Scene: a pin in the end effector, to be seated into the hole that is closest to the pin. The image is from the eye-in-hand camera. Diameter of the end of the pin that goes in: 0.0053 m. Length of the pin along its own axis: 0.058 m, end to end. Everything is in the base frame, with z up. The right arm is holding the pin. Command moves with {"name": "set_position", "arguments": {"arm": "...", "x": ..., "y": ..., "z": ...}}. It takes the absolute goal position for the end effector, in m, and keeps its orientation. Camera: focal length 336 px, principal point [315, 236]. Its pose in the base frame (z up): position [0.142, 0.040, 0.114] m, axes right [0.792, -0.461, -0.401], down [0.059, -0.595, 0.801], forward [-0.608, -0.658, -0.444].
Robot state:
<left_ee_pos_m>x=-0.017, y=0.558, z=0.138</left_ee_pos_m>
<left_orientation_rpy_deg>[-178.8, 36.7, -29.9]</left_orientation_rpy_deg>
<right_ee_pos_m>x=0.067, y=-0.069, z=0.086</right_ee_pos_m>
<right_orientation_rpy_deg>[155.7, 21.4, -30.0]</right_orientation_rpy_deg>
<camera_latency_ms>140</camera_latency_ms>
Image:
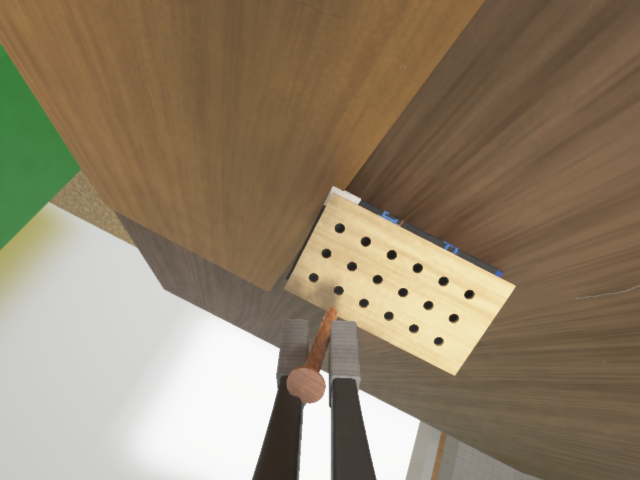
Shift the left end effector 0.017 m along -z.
{"name": "set_position", "arguments": {"arm": "left", "x": -0.017, "y": 0.558, "z": 0.121}}

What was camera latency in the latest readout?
140 ms

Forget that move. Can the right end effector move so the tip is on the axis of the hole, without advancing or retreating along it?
{"name": "set_position", "arguments": {"arm": "right", "x": 0.068, "y": -0.072, "z": 0.088}}
